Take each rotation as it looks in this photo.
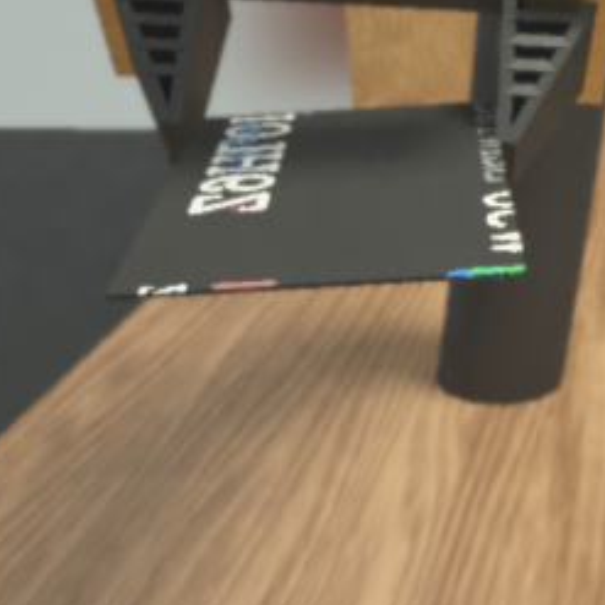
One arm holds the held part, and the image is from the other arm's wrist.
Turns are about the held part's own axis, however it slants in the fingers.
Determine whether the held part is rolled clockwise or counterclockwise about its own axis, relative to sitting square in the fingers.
Counterclockwise
